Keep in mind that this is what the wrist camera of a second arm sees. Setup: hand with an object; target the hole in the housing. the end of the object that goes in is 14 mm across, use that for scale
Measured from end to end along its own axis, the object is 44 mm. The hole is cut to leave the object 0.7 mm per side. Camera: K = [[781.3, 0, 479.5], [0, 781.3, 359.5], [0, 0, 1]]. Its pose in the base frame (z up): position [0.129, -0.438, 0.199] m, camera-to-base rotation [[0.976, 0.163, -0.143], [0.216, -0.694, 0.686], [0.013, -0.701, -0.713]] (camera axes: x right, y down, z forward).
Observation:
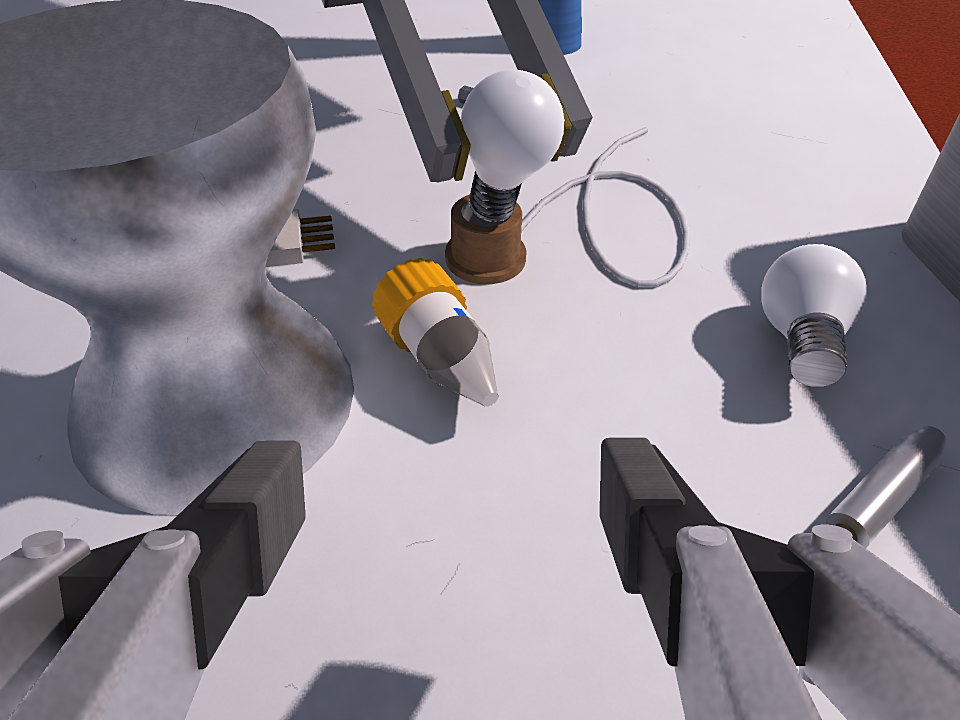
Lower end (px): [491, 205]
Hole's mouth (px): [486, 211]
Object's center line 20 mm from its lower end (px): [504, 154]
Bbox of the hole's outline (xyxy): [461, 197, 511, 226]
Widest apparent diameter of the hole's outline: 50 px
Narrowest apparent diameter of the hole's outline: 29 px
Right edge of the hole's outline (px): [511, 212]
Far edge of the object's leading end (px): [492, 189]
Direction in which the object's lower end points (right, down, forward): [-0.17, 0.53, 0.83]
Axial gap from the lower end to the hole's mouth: 4.9 mm
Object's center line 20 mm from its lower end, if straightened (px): [492, 144]
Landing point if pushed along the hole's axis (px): [490, 219]

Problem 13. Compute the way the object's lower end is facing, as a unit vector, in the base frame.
[-0.20, 0.16, -0.97]

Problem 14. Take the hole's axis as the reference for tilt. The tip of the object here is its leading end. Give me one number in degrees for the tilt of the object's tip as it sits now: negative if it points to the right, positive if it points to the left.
+9°

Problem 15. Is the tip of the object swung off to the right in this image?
No.

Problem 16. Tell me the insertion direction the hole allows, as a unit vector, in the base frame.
[0.00, 0.00, -1.00]

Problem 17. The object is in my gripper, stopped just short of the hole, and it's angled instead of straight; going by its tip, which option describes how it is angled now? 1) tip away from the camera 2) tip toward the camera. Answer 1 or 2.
1

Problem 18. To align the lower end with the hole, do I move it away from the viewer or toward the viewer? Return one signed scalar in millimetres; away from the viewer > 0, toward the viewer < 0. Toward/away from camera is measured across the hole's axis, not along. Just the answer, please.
+4.0

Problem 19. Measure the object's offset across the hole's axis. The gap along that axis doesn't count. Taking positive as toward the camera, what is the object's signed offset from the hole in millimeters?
+4.0 mm

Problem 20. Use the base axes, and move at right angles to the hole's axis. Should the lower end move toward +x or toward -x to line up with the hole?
-x

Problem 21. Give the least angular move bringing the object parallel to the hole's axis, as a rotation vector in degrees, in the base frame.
[-10, -11, 0]
